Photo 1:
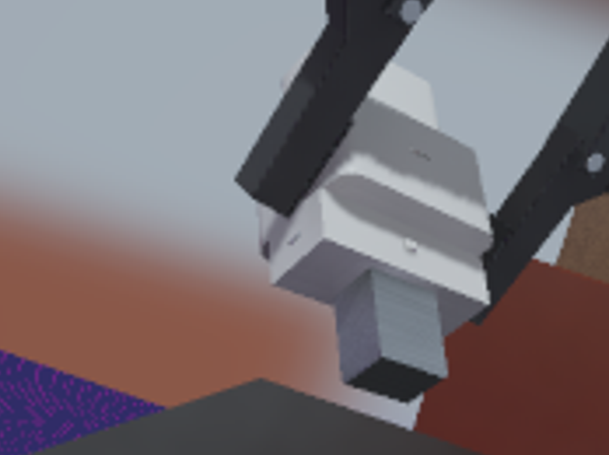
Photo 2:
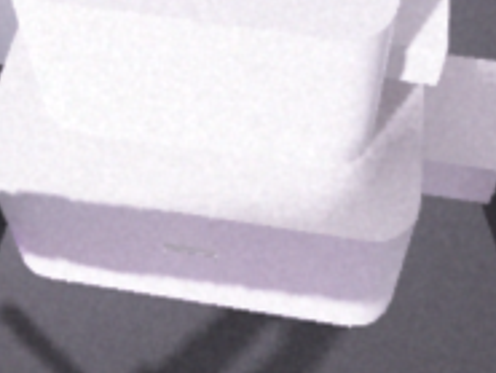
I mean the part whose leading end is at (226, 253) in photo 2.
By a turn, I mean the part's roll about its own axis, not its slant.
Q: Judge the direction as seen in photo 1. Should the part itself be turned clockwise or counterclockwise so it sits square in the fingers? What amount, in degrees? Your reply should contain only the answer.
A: 9° clockwise
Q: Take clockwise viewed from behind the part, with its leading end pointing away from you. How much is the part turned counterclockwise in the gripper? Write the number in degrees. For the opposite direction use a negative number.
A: -9
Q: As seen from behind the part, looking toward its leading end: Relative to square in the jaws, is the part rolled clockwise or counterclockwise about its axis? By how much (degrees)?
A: 9° clockwise
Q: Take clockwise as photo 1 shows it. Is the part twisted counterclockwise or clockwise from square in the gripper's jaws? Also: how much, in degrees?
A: 9° counterclockwise
